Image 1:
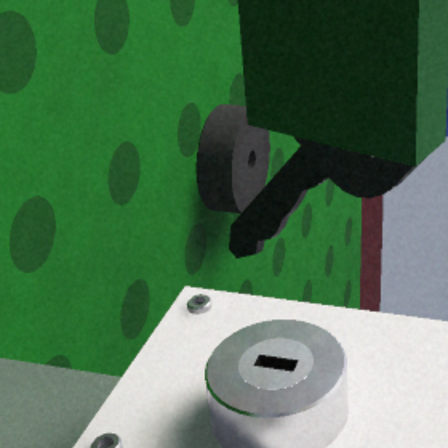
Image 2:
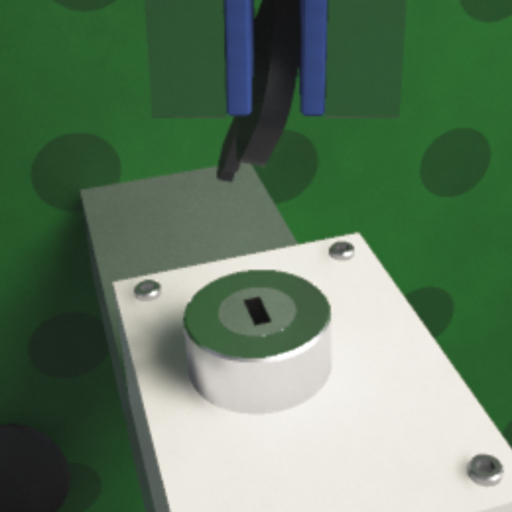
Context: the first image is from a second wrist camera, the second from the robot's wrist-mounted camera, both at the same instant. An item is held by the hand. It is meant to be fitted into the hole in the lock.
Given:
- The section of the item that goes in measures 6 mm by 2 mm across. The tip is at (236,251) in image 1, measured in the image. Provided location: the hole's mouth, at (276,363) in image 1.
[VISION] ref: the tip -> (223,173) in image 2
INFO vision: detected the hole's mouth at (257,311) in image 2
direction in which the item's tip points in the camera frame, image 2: [-0.22, 0.43, 0.88]
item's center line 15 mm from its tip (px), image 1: (296,185)
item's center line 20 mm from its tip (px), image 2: (250,111)
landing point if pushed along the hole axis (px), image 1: (249,373)
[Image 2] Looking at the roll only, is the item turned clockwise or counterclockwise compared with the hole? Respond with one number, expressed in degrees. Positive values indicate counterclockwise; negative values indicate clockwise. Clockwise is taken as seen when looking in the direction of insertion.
-18
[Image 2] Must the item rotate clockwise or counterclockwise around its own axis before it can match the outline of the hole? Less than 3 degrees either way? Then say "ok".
counterclockwise
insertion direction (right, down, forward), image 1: [0.01, 0.88, 0.48]
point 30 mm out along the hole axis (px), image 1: (261,203)
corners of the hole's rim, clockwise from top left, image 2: (242,300), (259,296), (272,322), (254,326)
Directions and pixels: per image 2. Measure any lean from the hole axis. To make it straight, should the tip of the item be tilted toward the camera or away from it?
The tip should be tilted 38° toward the camera.
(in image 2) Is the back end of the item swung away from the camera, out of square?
No
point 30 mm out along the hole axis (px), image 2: (247,138)
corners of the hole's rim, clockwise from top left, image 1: (259,354), (298,360), (293,372), (253,366)
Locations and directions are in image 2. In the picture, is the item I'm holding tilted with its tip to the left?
Yes
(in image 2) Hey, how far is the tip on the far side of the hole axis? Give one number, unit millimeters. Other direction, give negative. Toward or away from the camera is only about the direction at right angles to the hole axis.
+2.6
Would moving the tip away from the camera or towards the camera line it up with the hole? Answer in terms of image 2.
towards
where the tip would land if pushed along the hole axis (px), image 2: (232,302)
